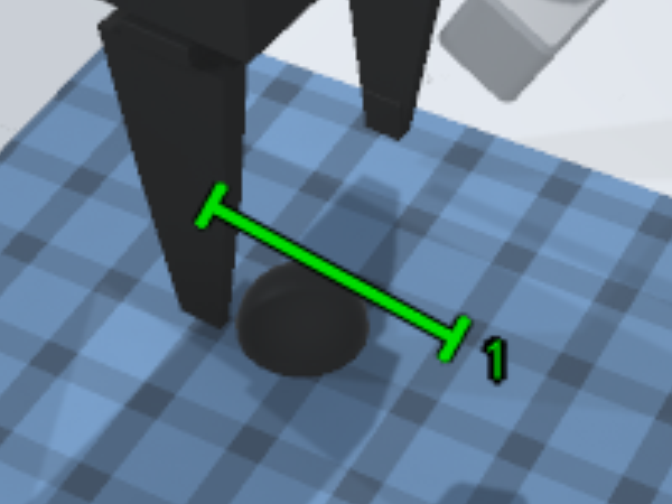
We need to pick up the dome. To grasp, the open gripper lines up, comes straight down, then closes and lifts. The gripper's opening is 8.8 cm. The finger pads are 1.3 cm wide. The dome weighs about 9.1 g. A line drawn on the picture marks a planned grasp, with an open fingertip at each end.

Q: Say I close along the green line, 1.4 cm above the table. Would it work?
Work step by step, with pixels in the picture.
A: Open fingertips: (211, 205) and (454, 338)
Way in: clear.
The fingers overlap it by 0.4 cm from their tips.
They meet a corner or a slope.
That's too steep for friction to hold.
Answer: No
